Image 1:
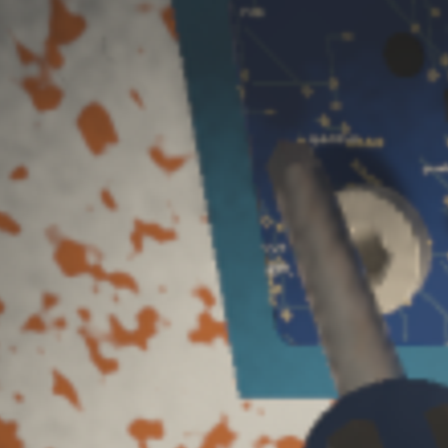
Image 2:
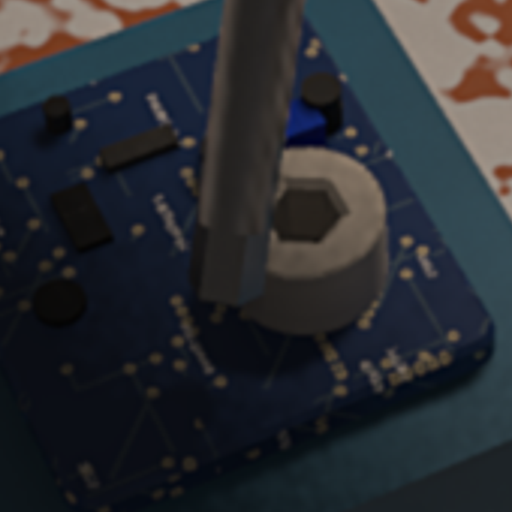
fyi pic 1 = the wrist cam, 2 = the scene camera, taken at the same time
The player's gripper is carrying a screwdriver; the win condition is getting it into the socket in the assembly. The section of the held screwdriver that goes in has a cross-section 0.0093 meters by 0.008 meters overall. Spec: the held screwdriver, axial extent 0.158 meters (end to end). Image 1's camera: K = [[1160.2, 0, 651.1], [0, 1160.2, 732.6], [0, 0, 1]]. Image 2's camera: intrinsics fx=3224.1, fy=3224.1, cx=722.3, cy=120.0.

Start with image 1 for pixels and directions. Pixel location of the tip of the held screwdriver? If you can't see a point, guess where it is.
(295, 165)
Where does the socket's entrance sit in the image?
(360, 254)
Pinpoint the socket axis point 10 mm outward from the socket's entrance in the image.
(346, 262)
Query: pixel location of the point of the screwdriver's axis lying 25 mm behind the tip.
(320, 237)
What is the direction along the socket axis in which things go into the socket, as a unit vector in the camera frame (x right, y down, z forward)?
[0.00, -0.49, 0.87]
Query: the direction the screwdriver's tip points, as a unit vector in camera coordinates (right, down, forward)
[-0.34, -0.73, 0.60]
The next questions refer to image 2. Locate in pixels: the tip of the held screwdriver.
(224, 291)
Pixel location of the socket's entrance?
(302, 210)
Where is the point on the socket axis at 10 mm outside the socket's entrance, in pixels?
(298, 161)
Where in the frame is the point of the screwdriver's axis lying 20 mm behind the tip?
(245, 142)
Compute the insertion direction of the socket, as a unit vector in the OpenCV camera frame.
[-0.05, 0.63, 0.78]
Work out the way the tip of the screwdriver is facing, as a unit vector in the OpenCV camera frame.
[-0.18, 0.90, 0.38]
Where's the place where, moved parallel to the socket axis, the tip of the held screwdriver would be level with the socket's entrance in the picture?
(225, 302)
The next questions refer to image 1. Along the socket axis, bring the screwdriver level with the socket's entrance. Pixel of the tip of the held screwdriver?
(298, 164)
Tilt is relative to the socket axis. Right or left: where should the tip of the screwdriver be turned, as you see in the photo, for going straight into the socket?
right
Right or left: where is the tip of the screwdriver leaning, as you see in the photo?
left
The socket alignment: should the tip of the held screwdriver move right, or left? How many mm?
8.6 mm right
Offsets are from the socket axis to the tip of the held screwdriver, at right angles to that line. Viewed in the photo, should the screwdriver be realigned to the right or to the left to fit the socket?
Right
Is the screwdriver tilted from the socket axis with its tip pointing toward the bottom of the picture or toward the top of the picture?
Up
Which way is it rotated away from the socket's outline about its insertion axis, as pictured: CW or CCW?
CW
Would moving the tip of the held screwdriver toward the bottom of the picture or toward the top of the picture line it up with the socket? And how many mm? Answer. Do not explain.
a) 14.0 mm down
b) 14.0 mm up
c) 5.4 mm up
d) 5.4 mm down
a
